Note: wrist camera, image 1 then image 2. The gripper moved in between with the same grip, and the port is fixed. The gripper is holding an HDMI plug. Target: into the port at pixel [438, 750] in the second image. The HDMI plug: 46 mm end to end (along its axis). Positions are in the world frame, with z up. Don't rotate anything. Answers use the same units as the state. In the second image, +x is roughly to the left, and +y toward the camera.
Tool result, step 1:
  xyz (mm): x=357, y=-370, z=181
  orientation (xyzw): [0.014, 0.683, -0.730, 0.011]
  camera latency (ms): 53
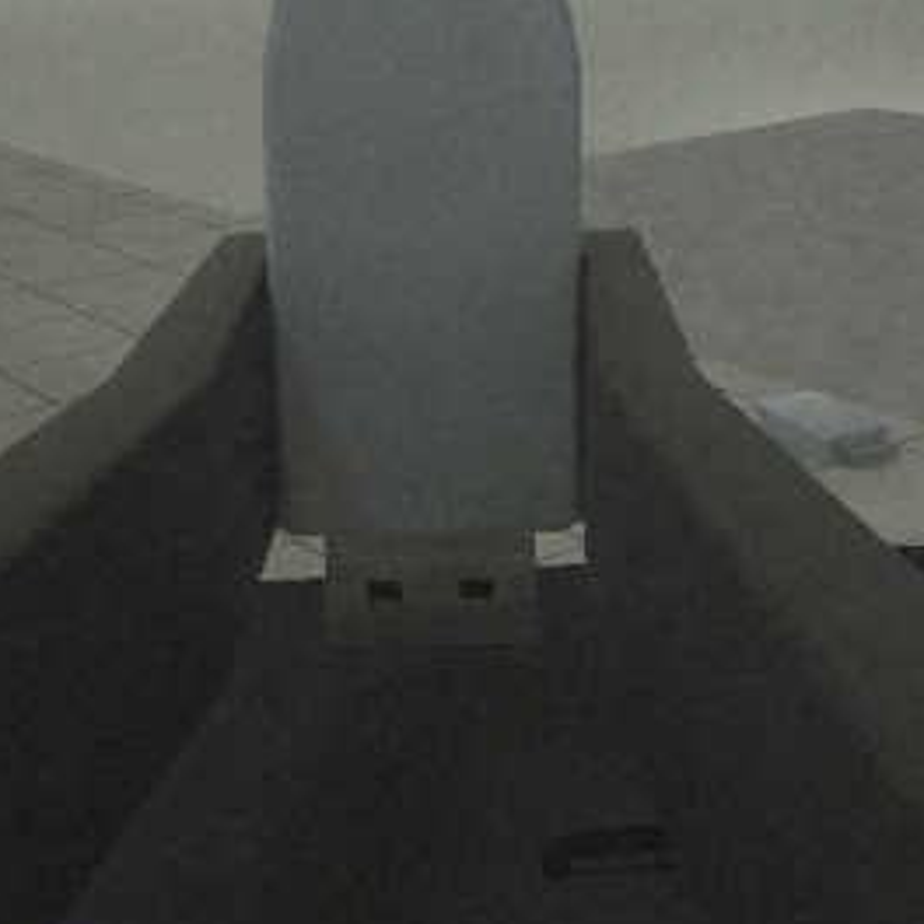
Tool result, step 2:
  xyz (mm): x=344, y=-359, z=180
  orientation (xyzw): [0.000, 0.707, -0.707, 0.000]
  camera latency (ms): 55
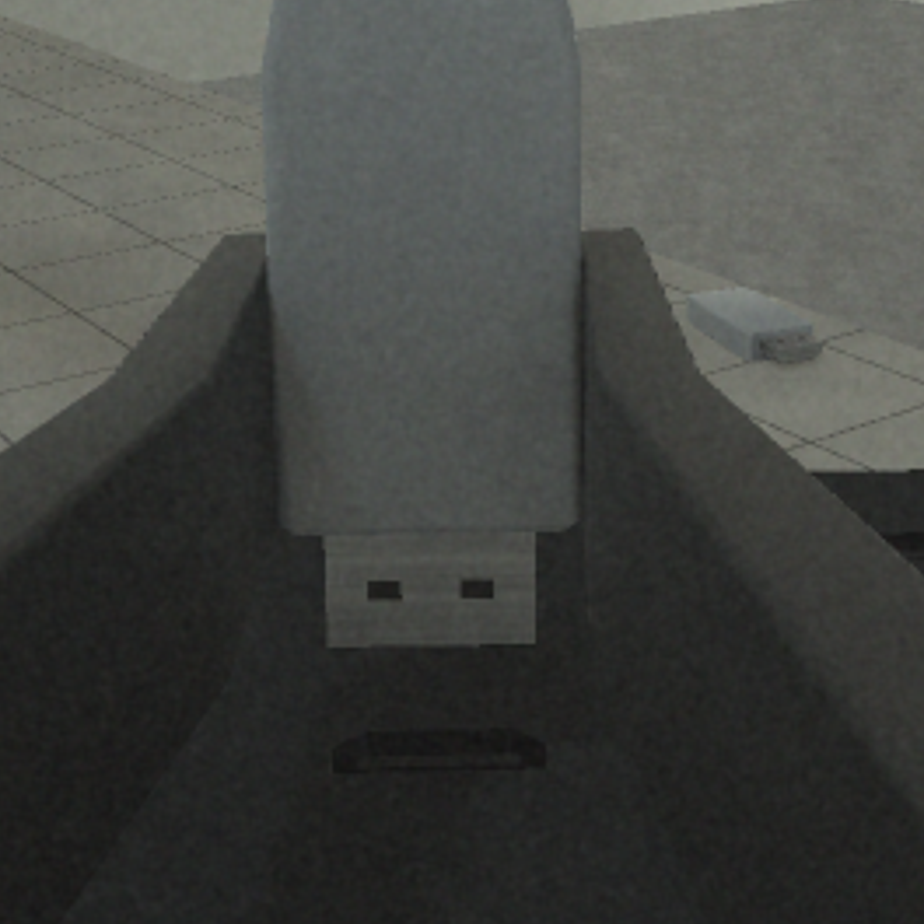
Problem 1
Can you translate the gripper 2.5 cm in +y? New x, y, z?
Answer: x=344, y=-334, z=180
